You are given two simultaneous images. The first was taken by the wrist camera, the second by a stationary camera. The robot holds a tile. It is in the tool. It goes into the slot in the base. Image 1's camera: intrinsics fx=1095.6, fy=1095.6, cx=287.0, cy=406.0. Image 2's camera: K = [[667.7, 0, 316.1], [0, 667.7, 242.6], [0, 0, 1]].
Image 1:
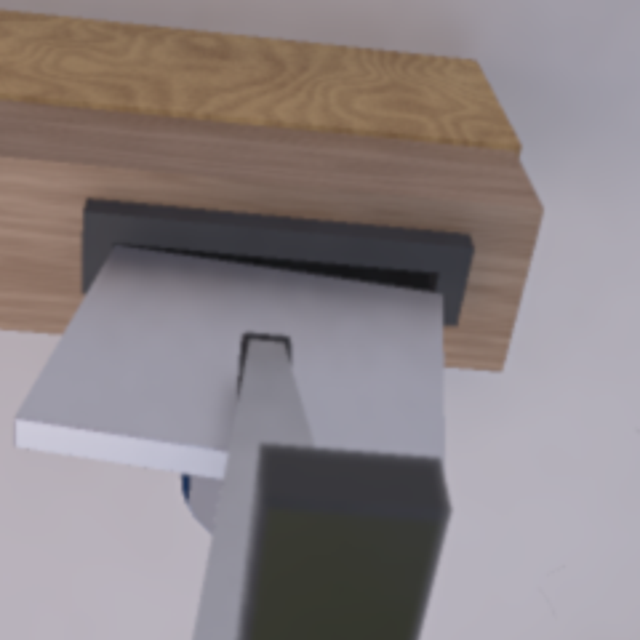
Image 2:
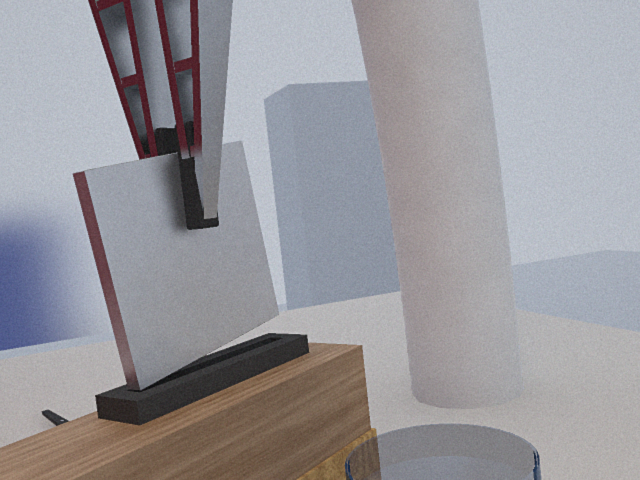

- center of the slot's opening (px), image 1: (276, 271)
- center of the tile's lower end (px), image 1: (276, 281)
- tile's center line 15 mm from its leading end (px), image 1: (267, 317)
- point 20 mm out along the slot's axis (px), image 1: (277, 321)
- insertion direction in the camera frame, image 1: [-0.02, -0.56, 0.83]
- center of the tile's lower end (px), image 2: (212, 348)
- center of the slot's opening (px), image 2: (213, 361)
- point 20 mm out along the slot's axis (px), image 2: (206, 299)
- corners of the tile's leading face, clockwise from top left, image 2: (128, 389), (267, 314), (279, 314), (140, 391)
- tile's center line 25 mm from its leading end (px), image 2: (194, 273)
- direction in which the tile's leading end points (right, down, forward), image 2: [0.20, 0.97, 0.16]
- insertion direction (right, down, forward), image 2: [0.11, 0.99, 0.07]
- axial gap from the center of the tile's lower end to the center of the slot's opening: 0.43 cm
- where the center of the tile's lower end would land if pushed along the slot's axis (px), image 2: (213, 361)
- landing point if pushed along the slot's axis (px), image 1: (276, 271)
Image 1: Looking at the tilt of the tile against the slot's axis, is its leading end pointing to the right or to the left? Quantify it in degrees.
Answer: 7.2 degrees right
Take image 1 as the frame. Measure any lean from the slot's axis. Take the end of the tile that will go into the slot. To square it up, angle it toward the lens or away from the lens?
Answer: Toward the lens
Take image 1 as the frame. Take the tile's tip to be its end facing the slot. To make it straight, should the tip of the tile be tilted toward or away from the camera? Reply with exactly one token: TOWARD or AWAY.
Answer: TOWARD
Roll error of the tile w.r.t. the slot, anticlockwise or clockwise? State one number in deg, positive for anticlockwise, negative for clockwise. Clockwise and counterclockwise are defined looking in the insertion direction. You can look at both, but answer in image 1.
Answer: -0.1
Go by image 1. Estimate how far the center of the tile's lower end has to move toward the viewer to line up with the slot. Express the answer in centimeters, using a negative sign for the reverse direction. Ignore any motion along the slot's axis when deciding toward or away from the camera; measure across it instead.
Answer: 0.00
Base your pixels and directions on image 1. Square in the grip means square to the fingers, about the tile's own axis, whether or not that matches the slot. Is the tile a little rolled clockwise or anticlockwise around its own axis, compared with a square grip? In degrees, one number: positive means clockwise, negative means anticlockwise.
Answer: -0.1
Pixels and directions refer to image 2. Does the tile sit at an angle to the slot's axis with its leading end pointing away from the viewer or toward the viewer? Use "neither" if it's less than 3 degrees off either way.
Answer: away
